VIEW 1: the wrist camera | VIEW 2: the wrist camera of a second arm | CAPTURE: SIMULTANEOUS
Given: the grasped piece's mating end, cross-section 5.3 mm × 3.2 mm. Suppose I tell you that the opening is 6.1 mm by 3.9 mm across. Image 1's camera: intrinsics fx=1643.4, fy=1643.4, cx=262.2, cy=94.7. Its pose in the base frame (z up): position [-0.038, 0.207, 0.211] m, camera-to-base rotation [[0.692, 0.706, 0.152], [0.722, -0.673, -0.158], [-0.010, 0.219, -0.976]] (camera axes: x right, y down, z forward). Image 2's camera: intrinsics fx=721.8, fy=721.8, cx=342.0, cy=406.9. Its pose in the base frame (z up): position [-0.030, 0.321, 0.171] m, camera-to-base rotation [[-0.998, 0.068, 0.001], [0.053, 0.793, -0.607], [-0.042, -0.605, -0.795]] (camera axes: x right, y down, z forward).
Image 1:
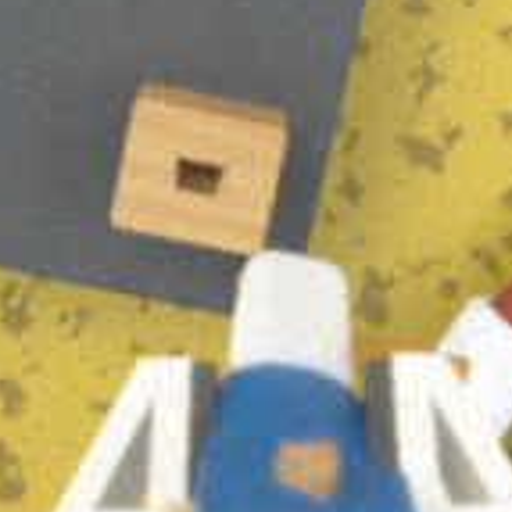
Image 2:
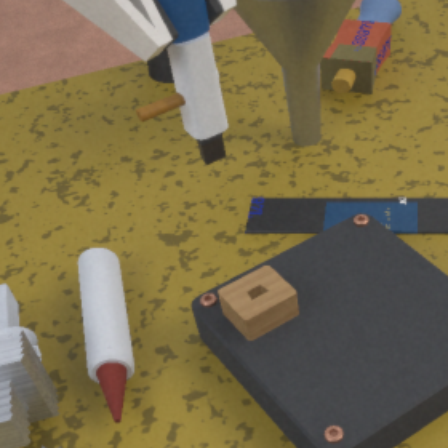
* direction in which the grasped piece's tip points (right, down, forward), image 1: [0.01, -0.22, 0.98]
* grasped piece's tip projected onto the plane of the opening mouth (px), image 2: (246, 321)
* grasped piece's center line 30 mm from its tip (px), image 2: (184, 21)
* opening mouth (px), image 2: (257, 291)
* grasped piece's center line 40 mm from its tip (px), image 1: (293, 479)
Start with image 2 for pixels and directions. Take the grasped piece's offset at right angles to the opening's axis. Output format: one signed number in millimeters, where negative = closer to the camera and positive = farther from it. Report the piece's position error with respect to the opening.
-11.3
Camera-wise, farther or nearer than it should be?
Nearer
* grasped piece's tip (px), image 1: (289, 271)
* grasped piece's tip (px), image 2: (212, 158)
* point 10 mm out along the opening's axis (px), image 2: (252, 265)
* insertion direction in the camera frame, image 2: [0.04, 0.61, 0.79]
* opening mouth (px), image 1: (198, 177)
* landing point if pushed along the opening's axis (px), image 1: (286, 126)
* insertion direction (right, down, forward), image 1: [0.01, -0.22, 0.98]
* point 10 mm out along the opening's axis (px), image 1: (194, 201)
